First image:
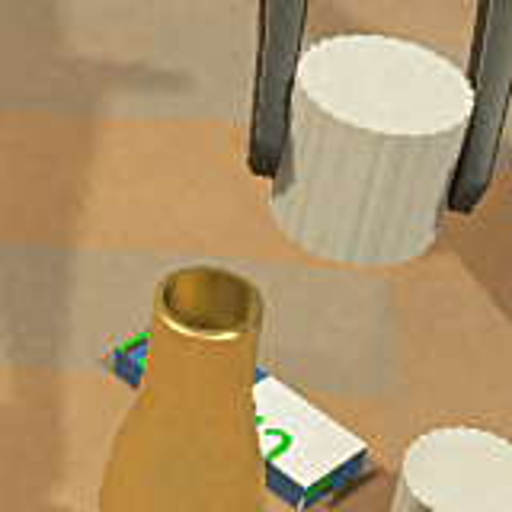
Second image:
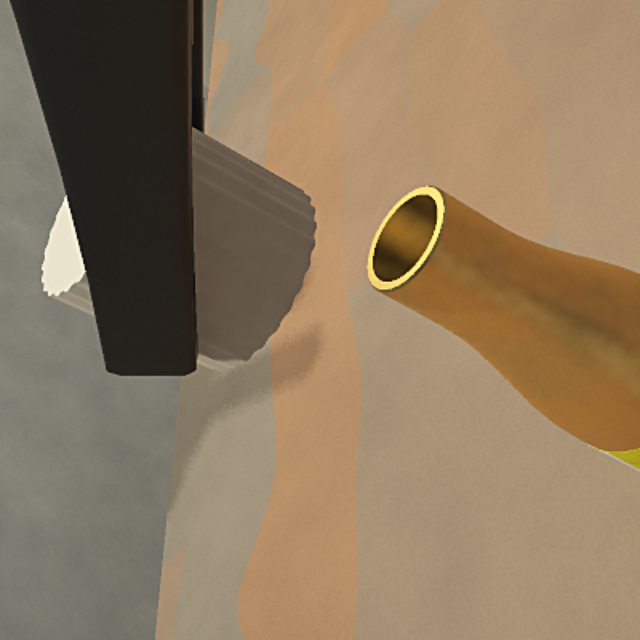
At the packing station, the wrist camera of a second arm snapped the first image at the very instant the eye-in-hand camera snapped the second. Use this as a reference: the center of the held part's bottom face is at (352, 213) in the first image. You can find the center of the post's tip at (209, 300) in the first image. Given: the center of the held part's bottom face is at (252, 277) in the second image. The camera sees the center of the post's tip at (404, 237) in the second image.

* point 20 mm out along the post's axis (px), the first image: (223, 193)
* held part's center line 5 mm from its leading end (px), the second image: (218, 259)
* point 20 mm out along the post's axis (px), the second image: (288, 170)
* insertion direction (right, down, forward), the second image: [0.82, 0.44, 0.36]
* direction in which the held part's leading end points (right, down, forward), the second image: [0.80, 0.43, 0.42]
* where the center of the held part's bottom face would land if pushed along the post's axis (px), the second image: (395, 351)
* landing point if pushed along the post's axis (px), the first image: (329, 333)
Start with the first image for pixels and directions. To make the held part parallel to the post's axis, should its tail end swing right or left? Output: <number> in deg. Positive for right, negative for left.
-3
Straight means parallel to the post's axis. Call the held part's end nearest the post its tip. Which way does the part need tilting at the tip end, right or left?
Right
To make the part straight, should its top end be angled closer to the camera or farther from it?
It should be angled closer to the camera.
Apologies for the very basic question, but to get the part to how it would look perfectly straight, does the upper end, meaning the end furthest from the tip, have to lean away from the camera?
No
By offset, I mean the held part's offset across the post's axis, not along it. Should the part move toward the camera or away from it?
away
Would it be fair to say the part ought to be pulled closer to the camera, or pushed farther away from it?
pushed
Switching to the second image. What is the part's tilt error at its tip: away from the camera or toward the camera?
The tip is off by 4° away from the camera.
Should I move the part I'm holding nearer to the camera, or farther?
I should move it farther.
